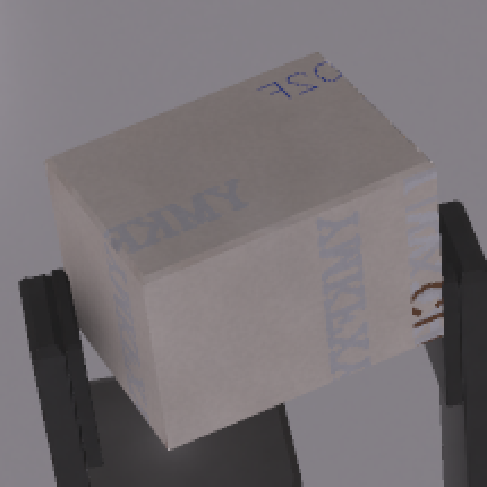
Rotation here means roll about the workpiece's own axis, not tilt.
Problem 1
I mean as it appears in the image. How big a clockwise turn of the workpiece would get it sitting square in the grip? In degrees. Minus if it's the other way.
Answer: +18
